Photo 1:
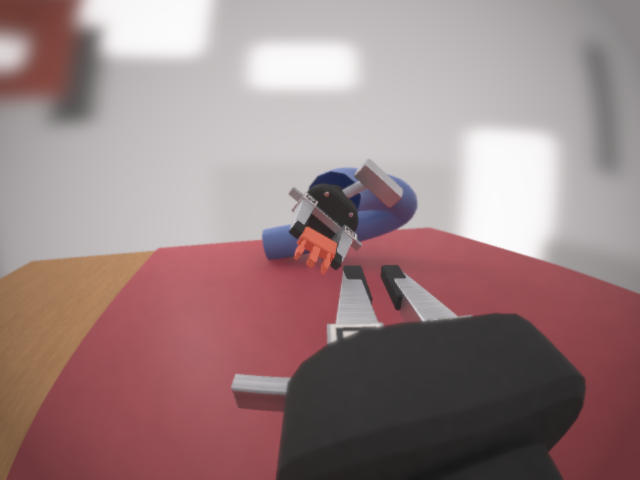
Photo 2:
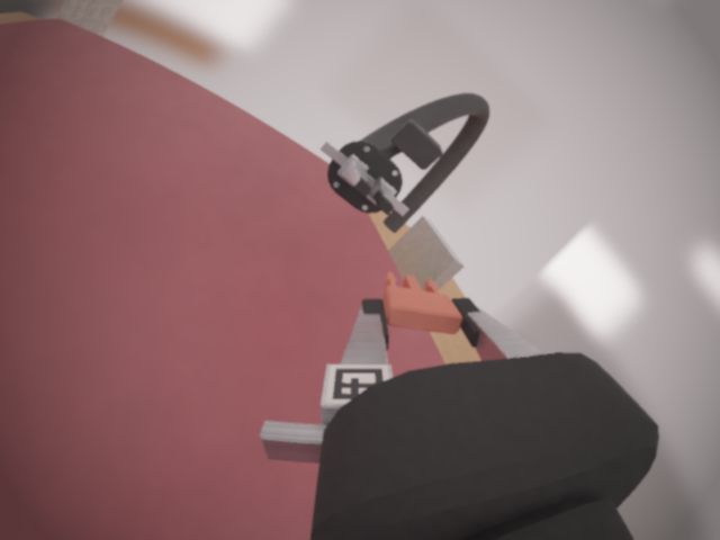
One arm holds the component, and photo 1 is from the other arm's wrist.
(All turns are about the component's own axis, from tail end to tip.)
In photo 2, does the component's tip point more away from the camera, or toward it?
away
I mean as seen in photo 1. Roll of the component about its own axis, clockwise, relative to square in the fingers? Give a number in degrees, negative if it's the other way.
-10
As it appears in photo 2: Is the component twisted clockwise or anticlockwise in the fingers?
clockwise
